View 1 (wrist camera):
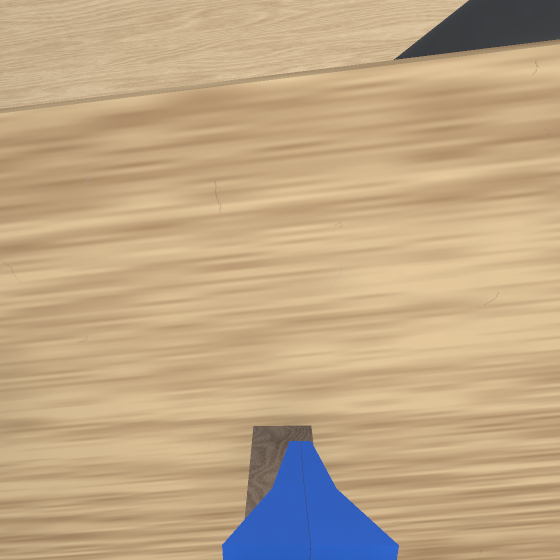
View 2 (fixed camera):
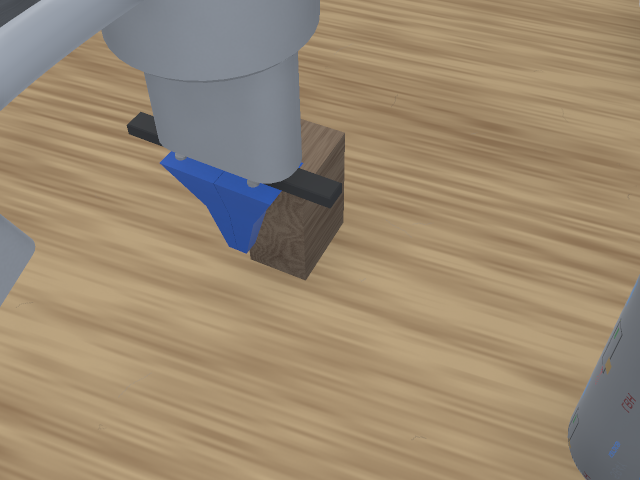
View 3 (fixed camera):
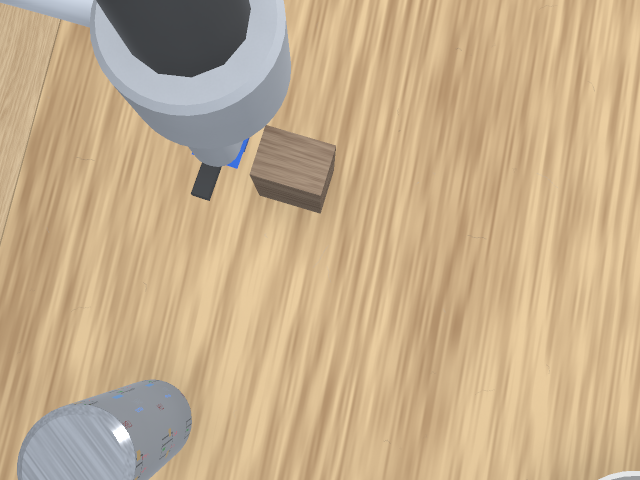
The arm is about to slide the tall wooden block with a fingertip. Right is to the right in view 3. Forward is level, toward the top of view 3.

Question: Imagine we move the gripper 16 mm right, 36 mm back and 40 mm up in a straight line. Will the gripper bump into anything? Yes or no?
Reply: Yes
